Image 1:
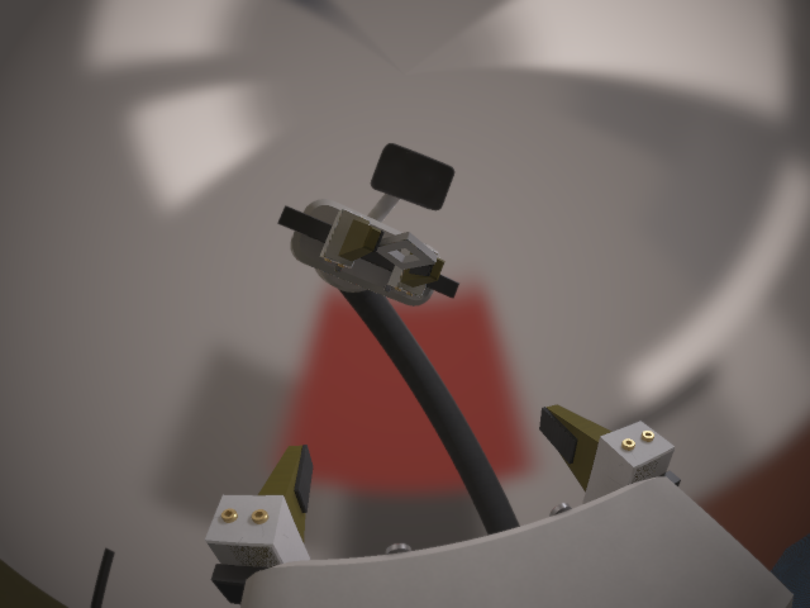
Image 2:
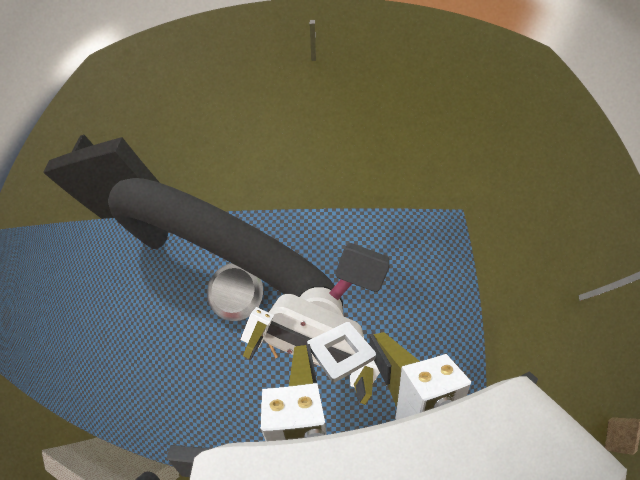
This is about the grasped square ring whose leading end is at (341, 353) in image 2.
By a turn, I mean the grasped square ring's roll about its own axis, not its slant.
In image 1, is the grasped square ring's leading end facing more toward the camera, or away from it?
toward
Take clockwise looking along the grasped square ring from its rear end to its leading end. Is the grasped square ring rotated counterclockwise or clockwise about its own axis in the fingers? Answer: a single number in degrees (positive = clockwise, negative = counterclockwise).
-21.1
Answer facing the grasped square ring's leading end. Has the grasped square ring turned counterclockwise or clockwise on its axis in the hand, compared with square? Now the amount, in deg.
clockwise, 21.1°
